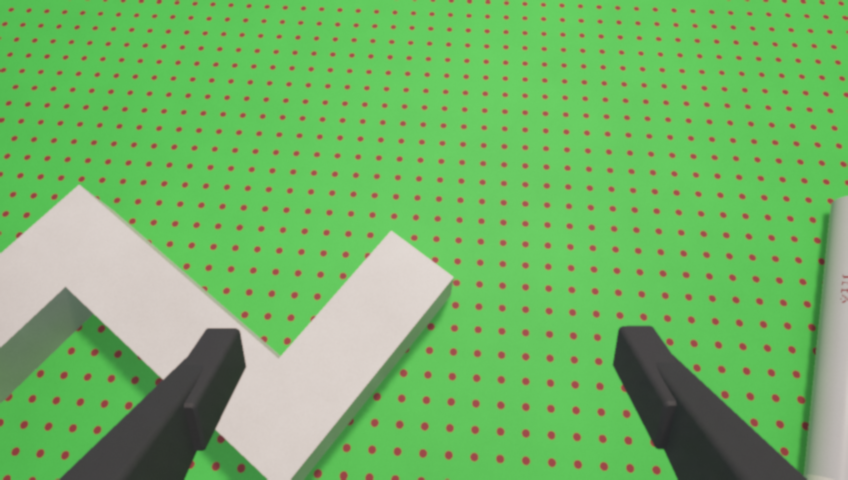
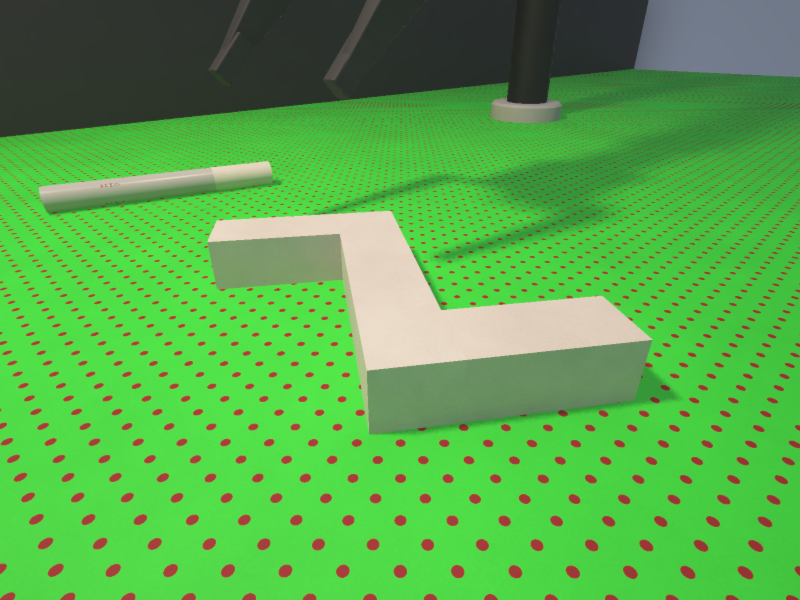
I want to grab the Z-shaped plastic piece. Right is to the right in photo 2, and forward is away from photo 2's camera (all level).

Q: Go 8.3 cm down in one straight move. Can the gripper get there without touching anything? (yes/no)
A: no
